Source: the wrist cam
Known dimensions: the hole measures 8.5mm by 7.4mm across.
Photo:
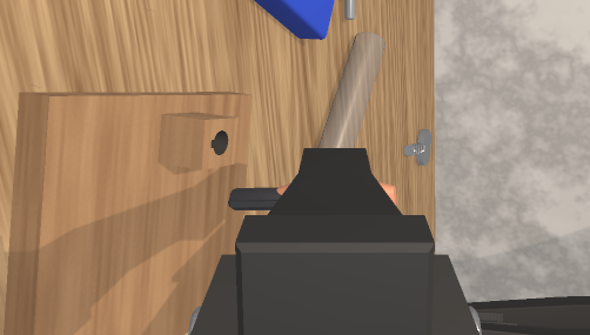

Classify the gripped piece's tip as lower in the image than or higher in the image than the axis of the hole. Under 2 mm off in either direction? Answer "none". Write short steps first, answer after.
Tip at (233, 199), hole at (220, 142)
Gap along the axis ≈ 3.7 mm
Pushed straight in, it lands at (223, 197)
Its miss has a component of 53.2 px toward the bottom of the picture
Scale that way ≈ 3.37 px/mm
Offset = 53.2 / 3.37 = 15.8 mm
Answer: lower

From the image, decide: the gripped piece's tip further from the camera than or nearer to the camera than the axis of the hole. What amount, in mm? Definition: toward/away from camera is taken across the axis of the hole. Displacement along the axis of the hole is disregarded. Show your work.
Tip at (233, 199), hole at (220, 142)
Gap along the axis ≈ 3.7 mm
Pushed straight in, it lands at (223, 197)
Its miss has a component of 13.3 px further from the camera
Scale that way ≈ 1.93 px/mm
Offset = 13.3 / 1.93 = 6.9 mm
Answer: further, 6.9 mm

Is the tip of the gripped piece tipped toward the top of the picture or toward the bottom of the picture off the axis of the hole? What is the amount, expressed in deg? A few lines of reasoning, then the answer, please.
Tip at (233, 199)
30 mm back along its center line: (329, 197)
If it were straight, that would be at (321, 217)
The difference has a component of 20.0 px toward the top of the picture
At about 3.59 px/mm, that's 20.0 / 3.59 = 5.6 mm
Its back end leans asin(5.6 / 30) = 11° that way, so its tip points toward the bottom of the picture
Answer: down, 11°

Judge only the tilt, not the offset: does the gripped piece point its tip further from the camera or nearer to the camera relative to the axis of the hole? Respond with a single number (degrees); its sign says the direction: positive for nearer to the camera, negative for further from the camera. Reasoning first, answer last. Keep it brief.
If it were straight, the gripped piece would be seen about 57° from end-on
It's seen about 66° from end-on
Its back end leans 66 - 57 = 9° further from the camera, so its tip points nearer to the camera
Answer: 9

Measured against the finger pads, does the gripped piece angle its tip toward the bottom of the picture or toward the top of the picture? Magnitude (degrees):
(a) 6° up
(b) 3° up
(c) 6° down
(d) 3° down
c
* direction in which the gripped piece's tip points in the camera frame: [-0.97, 0.06, 0.24]
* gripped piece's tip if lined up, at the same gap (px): (231, 144)
